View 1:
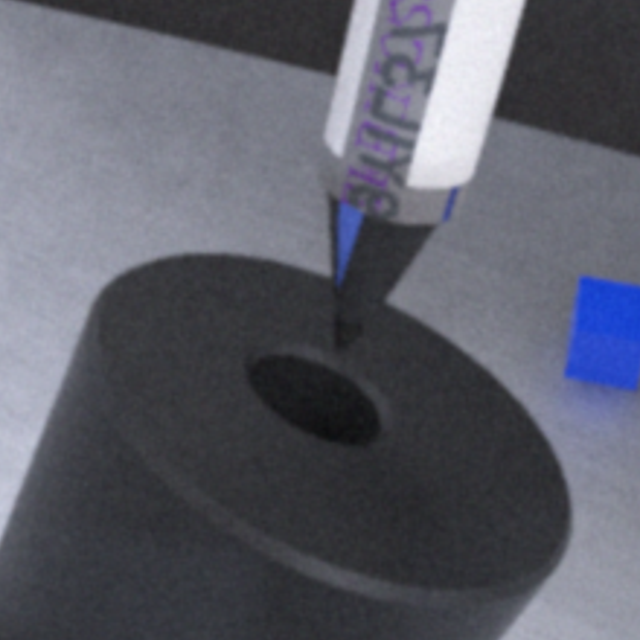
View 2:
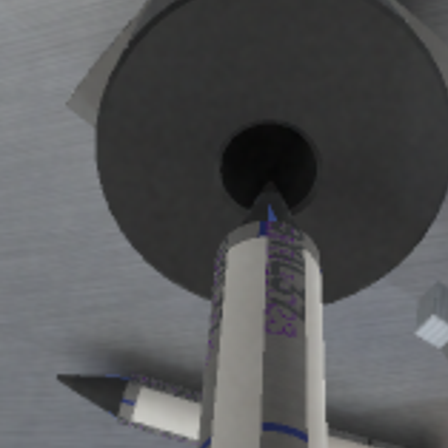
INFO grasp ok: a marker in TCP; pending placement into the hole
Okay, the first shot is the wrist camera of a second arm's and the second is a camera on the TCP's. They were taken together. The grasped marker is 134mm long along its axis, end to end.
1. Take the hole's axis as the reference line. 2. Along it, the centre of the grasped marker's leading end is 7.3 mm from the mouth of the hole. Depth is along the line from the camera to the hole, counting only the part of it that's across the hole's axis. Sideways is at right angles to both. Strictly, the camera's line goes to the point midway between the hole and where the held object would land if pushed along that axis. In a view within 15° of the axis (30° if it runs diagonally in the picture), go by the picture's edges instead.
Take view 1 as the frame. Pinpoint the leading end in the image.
[341, 349]

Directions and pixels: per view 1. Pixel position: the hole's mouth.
[320, 391]

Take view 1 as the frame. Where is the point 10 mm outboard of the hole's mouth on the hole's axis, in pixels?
[351, 332]

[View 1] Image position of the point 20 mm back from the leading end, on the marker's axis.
[379, 219]

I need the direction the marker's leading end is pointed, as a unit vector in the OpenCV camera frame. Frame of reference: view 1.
[-0.16, 0.87, 0.46]

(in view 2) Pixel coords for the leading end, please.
[270, 185]

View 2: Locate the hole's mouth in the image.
[268, 171]

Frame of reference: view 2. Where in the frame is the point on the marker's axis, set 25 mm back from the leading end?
[267, 263]

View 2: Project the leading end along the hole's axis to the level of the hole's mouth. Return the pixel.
[269, 173]

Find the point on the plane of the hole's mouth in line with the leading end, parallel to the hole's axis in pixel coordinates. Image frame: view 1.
[318, 392]

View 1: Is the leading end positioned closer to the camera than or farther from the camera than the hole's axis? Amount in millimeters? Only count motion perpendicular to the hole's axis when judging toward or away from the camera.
0 mm

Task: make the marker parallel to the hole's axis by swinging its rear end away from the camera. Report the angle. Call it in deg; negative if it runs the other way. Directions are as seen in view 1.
+9

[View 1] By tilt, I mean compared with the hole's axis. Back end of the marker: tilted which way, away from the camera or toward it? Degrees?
Toward the camera, 9°
